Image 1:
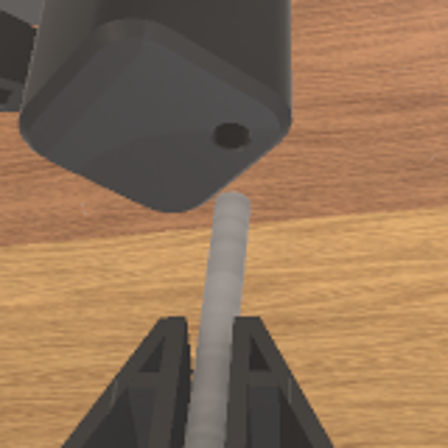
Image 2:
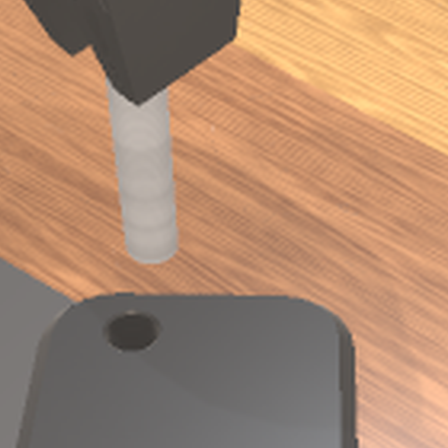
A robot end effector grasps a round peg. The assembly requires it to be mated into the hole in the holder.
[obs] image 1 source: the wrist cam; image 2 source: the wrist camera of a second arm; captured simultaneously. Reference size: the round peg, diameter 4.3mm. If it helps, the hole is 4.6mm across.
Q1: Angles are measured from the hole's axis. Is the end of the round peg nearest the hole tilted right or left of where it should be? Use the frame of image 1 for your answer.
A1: right
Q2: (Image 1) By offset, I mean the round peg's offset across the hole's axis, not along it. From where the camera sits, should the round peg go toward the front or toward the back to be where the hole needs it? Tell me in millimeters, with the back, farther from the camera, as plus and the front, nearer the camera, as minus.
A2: -3.2 mm
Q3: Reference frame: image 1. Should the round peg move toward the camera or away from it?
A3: toward
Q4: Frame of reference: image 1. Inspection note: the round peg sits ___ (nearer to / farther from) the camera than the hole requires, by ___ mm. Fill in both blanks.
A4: Farther from, 3.2 mm
